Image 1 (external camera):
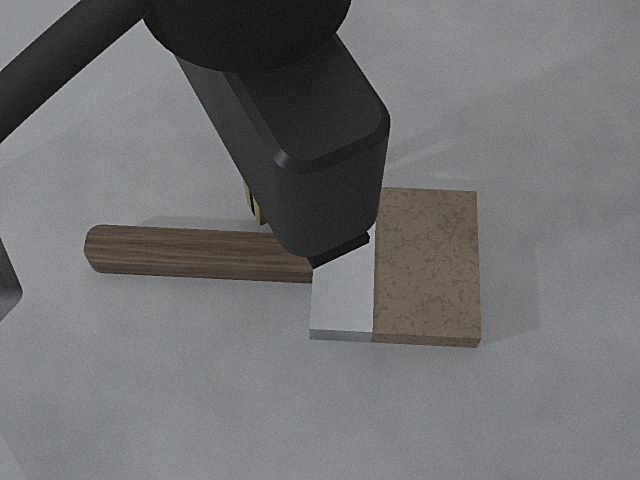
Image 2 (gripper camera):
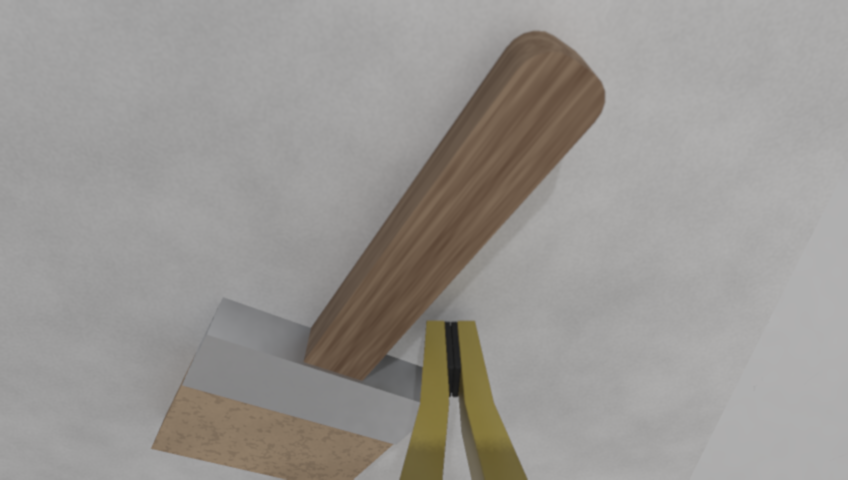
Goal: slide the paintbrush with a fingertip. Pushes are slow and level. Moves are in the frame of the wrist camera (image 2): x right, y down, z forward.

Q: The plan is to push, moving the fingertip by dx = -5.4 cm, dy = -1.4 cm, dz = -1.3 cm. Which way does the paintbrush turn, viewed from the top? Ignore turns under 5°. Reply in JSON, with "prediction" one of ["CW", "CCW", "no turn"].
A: {"prediction": "CCW"}

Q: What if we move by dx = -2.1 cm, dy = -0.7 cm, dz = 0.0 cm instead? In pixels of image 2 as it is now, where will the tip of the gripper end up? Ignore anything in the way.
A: [375, 313]
